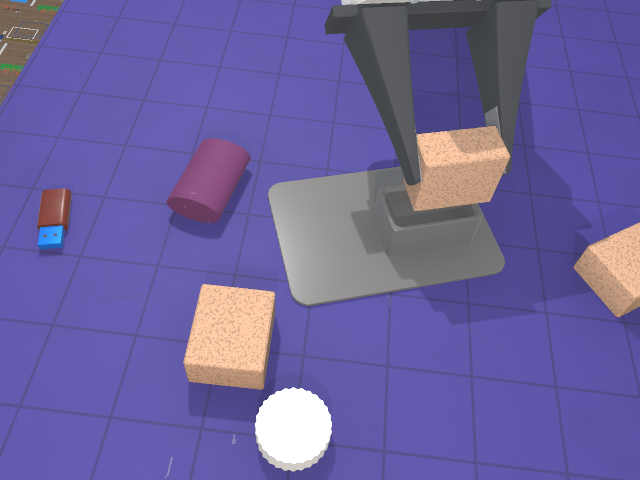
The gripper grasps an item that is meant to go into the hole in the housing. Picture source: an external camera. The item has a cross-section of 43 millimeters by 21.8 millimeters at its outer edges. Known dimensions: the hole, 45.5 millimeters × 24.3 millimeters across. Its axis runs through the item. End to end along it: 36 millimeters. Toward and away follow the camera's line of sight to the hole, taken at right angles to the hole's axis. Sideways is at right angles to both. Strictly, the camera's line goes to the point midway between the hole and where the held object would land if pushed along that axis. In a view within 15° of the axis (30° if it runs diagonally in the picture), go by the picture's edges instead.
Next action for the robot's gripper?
Tilt the item's tail end 2 degrees away from the camera, pivoting on its leading end. Turn it 2 degrees counterclockwise, as seen from its tail end. Move the item 6 mm left and 4 mm towards the camera. Then slide it straight in.

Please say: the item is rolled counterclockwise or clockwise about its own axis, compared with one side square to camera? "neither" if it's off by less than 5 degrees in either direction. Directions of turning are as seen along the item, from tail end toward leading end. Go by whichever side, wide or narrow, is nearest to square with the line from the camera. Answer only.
counterclockwise

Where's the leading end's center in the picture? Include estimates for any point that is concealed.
[446, 191]

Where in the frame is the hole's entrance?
[430, 202]

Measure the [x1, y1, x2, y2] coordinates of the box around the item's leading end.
[404, 172, 488, 210]

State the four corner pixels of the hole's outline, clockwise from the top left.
[384, 191], [461, 180], [477, 213], [397, 225]

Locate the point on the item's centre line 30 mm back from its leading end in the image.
[459, 153]

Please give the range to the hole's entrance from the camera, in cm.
34.2 cm

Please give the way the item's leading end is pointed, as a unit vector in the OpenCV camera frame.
[-0.05, 0.56, 0.83]

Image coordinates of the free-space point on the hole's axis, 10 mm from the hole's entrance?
[434, 190]

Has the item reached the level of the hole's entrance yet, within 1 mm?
no

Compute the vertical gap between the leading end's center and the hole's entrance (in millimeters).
8 mm

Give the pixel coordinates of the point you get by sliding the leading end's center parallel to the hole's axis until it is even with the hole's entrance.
[443, 200]

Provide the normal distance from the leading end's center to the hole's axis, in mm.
7 mm
